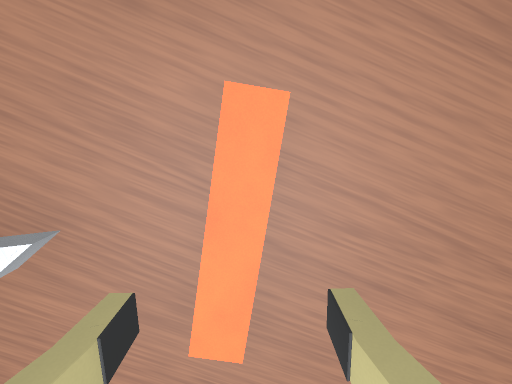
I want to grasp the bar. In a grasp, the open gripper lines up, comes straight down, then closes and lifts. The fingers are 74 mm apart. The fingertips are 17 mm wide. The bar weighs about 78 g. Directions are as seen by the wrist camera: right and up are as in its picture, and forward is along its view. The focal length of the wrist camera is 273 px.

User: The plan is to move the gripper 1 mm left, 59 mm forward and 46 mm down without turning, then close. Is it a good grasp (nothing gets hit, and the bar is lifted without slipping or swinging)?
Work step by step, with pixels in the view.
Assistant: Open fingertips: (178, 345) and (300, 343)
Their height above the table: 6 mm
Way in: clear.
The fingers overlap it by 14 mm from their tips.
Width at the pads: 30 mm
Once gripped, the pads press on it head-on.
Weight: about 78 g
Center of mass: (235, 230), 71 mm horizontally from the middle of where it's gripped
The pads can hold that.
Answer: Yes

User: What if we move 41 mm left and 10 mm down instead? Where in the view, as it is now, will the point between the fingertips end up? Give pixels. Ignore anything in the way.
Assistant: (126, 337)

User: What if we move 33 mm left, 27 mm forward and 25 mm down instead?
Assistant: (169, 338)

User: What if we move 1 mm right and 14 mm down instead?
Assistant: (235, 346)

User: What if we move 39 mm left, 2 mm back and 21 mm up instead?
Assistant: (129, 258)

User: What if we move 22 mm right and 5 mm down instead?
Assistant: (289, 323)

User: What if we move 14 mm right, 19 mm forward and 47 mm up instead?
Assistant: (265, 191)
